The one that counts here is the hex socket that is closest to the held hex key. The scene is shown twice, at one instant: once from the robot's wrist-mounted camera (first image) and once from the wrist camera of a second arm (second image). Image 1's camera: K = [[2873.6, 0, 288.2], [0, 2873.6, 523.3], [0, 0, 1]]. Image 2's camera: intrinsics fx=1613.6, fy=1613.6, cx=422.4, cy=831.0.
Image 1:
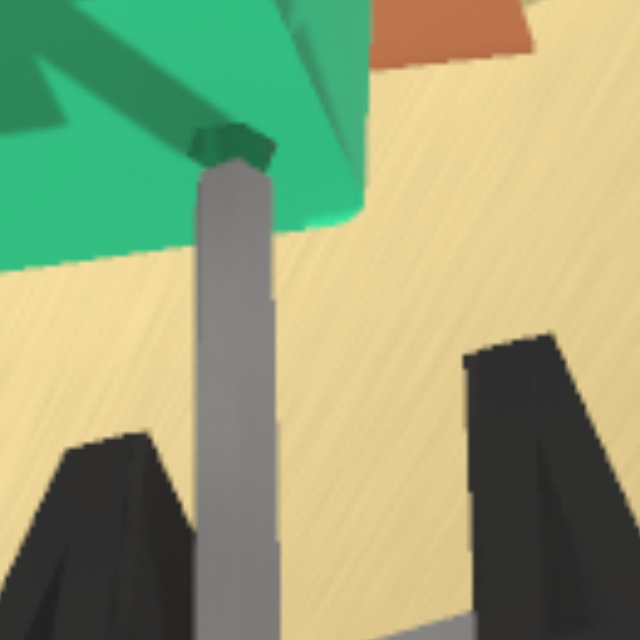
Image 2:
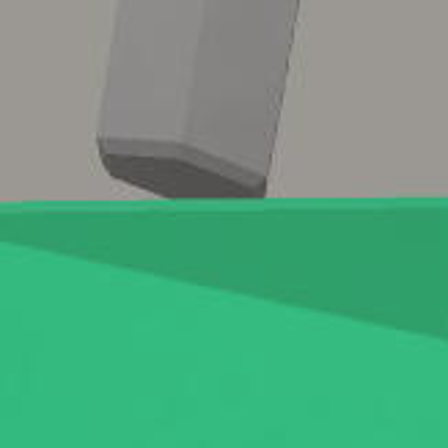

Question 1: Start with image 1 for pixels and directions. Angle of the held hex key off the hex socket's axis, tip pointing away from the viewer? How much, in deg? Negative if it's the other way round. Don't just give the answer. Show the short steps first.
Tip at [233, 187]
30 mm back along its center line: [235, 519]
If it were straight, that would be at [208, 585]
The difference has a component of 55.9 px toward the viewer
At about 8.05 px/mm, that's 55.9 / 8.05 = 6.9 mm
Its rear end leans asin(6.9 / 30) = 13° that way, so its tip points away from the viewer
So: 13
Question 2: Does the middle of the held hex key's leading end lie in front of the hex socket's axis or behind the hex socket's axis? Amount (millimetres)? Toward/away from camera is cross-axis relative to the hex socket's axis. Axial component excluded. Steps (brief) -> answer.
Image 1: tip at [233, 187], hex socket at [231, 150]
Image 2: tip at [181, 182], hex socket at [185, 292]
Let g be the gap along the axis, d the offset away from image 1's camera, and s the offset to the right in image 1
s ≈ 0.3 mm
In image 1 it looks 2.4 mm out along the axis: 0.8 g + 0.6 d = 2.4
In image 2 it looks -0.1 mm across the axis (right is positive): -0.89 d - 0.46 s = -0.1
Solving: g = 3.0 mm, d = 0.0 mm
So: 0.0 mm
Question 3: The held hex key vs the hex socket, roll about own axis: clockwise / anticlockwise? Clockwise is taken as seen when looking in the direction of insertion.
anticlockwise
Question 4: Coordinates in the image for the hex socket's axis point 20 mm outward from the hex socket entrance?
[215, 404]
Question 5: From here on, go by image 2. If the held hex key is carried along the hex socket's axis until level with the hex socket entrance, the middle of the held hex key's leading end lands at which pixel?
[182, 289]
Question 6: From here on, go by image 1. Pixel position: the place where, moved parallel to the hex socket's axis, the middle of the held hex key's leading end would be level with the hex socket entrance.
[235, 150]
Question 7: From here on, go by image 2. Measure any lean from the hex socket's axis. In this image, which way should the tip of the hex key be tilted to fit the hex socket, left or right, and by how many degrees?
Right, 11 degrees
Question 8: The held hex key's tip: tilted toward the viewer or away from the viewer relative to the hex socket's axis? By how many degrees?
away, 9°
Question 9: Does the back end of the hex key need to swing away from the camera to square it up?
Yes
